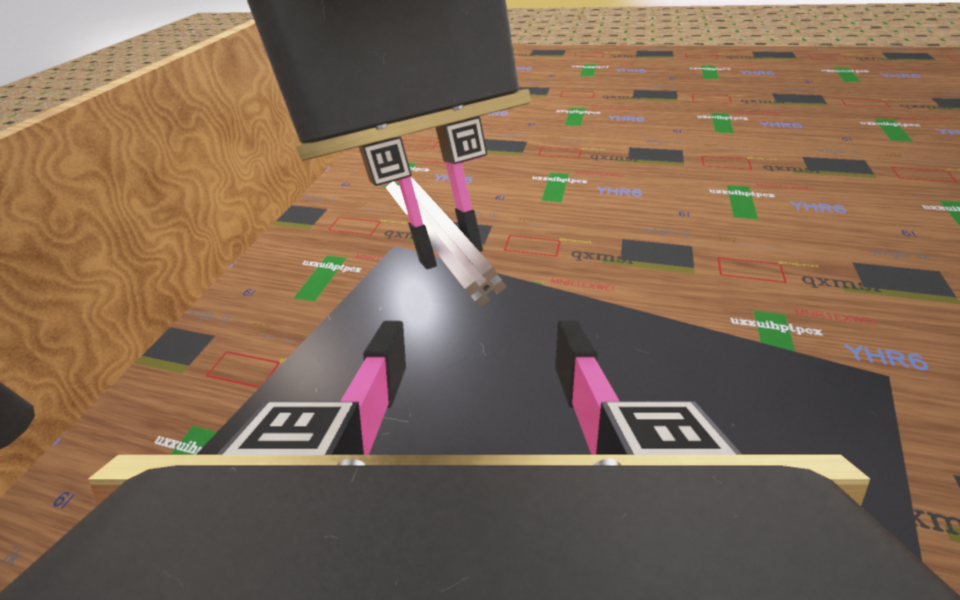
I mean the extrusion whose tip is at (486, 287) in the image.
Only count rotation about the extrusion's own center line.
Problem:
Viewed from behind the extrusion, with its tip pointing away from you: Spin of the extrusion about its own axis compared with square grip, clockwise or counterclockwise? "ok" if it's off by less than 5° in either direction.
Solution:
Clockwise

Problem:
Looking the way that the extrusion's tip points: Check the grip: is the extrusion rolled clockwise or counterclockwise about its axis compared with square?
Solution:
Clockwise
